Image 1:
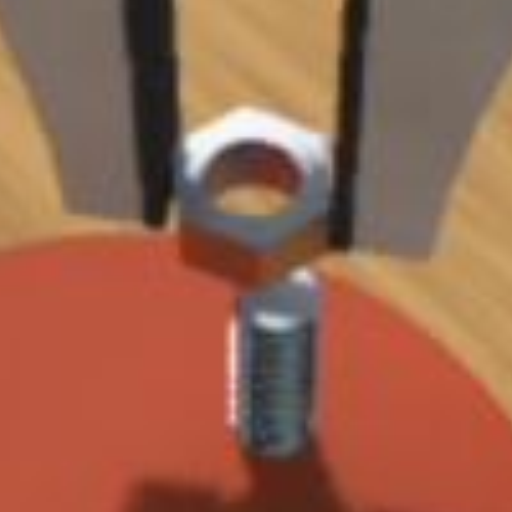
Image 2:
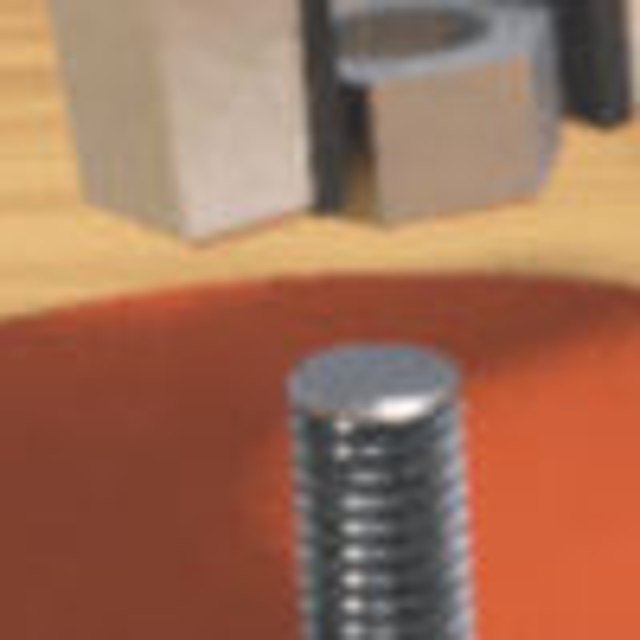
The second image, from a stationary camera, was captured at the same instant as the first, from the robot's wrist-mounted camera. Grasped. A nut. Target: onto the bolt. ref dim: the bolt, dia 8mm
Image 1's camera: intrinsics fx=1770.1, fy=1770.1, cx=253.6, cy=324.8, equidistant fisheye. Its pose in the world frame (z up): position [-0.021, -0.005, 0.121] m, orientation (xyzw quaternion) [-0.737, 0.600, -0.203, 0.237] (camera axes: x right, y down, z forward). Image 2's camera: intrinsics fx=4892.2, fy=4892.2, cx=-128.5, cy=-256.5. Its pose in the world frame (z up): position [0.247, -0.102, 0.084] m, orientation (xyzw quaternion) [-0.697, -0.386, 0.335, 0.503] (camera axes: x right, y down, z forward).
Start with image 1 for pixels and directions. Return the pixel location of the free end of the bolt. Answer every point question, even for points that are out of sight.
[277, 294]

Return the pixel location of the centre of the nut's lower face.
[251, 225]

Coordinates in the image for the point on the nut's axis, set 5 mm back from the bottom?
[251, 189]

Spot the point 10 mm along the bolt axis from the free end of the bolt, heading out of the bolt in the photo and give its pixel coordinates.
[280, 222]

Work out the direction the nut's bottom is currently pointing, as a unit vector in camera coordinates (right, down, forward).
[0.00, 0.55, 0.84]

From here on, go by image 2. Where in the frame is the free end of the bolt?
[373, 375]

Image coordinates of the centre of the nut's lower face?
[411, 177]

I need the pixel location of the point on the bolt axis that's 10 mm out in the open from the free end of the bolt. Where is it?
[362, 168]

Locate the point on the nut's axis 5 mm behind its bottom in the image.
[402, 71]

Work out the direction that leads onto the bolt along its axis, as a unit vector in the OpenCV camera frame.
[0.08, 0.96, 0.27]

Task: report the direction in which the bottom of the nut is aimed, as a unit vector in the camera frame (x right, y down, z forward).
[0.10, 0.97, 0.22]

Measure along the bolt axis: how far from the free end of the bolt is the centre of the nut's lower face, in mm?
9.0 mm

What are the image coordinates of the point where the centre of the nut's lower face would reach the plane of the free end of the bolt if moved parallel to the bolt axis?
[420, 362]

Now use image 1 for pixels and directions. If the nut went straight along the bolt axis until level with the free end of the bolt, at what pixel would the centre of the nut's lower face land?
[250, 288]

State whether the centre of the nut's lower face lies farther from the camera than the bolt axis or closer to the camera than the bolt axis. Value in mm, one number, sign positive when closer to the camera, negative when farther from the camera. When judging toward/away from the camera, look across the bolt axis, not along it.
-0.5

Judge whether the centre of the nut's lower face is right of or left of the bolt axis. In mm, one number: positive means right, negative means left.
-2.5

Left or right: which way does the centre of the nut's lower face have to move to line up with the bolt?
right

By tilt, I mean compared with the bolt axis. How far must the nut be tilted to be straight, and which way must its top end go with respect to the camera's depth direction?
3 degrees, top end away from the camera

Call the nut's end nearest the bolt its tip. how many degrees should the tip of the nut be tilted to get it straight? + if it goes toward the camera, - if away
+3°

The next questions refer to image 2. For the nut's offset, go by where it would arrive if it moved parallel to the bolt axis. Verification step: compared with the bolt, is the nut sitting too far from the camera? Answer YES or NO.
YES

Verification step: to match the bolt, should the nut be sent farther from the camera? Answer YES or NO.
NO
